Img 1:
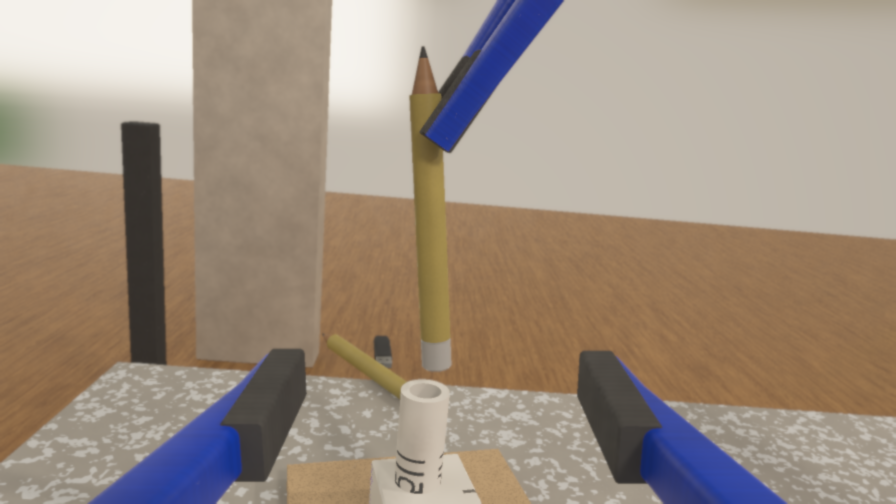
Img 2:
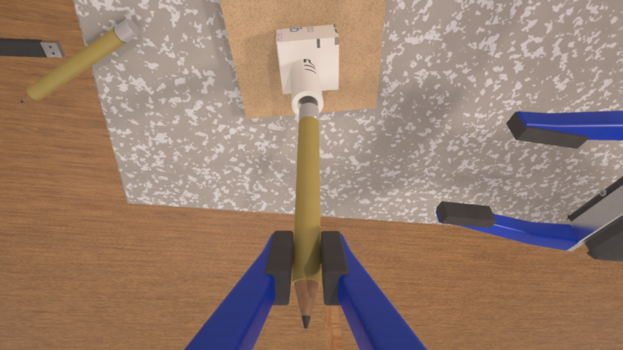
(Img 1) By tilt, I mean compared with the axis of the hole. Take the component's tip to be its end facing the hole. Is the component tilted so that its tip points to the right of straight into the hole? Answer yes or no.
yes

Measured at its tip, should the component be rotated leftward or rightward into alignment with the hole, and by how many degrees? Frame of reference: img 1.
Leftward, 7°

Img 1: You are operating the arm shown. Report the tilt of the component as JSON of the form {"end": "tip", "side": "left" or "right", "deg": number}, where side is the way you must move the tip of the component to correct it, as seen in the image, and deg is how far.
{"end": "tip", "side": "left", "deg": 7}

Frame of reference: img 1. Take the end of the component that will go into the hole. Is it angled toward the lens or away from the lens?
Toward the lens

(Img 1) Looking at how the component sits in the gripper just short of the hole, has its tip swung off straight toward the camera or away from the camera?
Its tip has swung 3° toward the camera.

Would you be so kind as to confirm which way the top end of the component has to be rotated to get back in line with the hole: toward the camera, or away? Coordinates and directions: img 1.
Toward

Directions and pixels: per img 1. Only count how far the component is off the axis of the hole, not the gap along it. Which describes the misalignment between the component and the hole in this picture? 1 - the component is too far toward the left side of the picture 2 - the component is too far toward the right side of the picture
2

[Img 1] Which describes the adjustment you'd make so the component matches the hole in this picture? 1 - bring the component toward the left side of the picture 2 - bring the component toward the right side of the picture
1

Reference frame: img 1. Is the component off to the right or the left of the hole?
It's off to the right.
